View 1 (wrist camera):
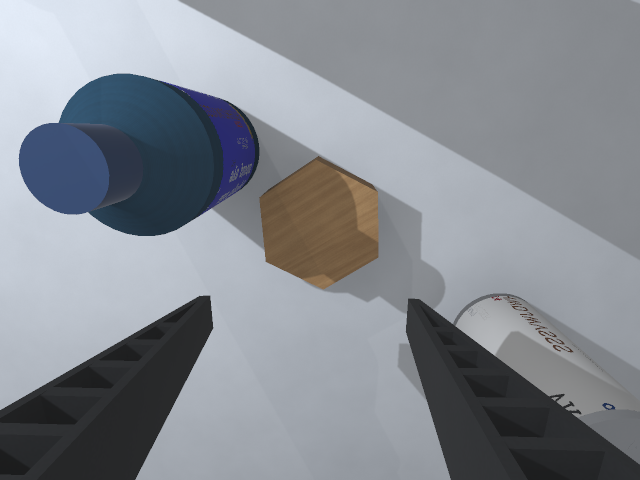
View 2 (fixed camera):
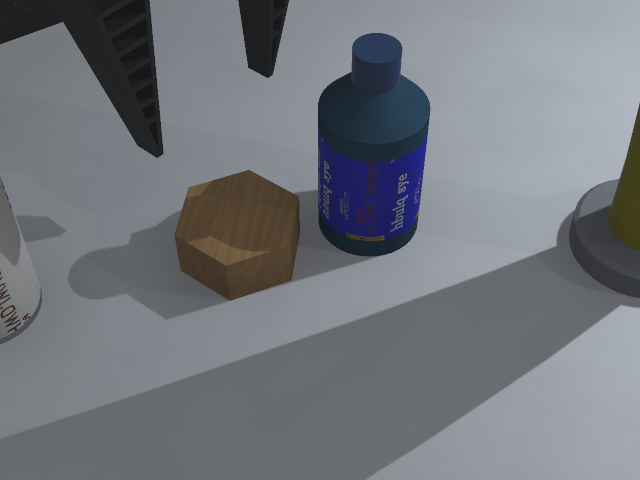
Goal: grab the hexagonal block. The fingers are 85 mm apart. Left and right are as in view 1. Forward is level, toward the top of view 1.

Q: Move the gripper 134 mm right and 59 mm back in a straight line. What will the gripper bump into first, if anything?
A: The can
